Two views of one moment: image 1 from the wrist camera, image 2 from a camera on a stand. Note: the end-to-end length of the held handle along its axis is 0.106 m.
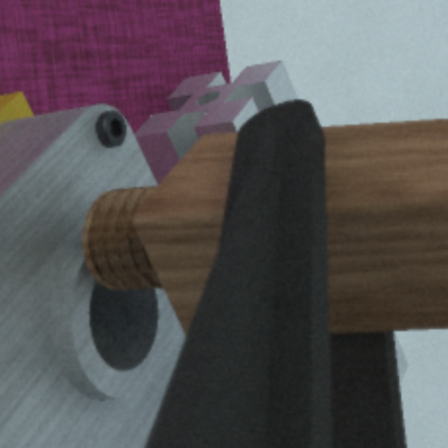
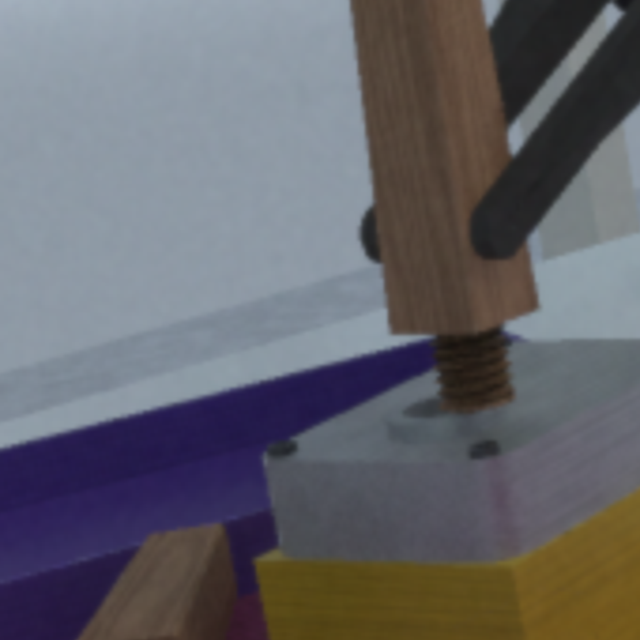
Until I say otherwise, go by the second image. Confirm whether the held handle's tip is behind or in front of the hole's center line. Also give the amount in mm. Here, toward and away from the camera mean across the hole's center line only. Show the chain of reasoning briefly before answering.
The second image: leading end at (478, 404), hole at (444, 405)
The first image: leading end at (113, 239), hole at (125, 313)
Let g be the gap along the axis, d the offset away from the second image's camera, and s the offset to the right in the second image
s ≈ 6.8 mm
In the second image it looks -1.1 mm out along the axis: 0.97 g + 0.23 d = -1.1
In the first image it looks -11.4 mm across the axis (down is positive): 0.96 d - 0.27 s = -11.4
Solving: g = 1.2 mm, d = -10.0 mm
So: in front, 10.0 mm

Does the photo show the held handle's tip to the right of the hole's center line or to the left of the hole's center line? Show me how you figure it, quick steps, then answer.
Leading end at (478, 404), hole at (444, 405)
Gap along the axis ≈ 1.3 mm
Pushed straight in, it lands at (479, 410)
Its miss has a component of 33.9 px to the right
Scale that way ≈ 4.96 px/mm
Offset = 33.9 / 4.96 = 6.8 mm
So: right

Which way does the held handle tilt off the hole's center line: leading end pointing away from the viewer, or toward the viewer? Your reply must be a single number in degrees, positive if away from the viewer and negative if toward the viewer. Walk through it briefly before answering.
If it were straight, the held handle would be seen about 77° from end-on
It's seen about 80° from end-on
Its rear end leans 80 - 77 = 3° away from the viewer, so its leading end points toward the viewer
So: -3

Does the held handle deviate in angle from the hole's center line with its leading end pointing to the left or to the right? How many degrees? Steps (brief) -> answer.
Leading end at (478, 404)
50 mm back along its center line: (440, 160)
If it were straight, that would be at (434, 163)
The difference has a component of 6.3 px to the right
At about 5.06 px/mm, that's 6.3 / 5.06 = 1.2 mm
Its rear end leans asin(1.2 / 50) = 1° that way, so its leading end points to the left
So: left, 1 degree
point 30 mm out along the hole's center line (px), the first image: (285, 301)
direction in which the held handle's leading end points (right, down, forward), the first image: [-0.84, 0.17, 0.51]
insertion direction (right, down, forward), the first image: [-0.86, 0.21, 0.46]
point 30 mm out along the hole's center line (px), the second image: (418, 263)
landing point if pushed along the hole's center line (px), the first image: (107, 239)
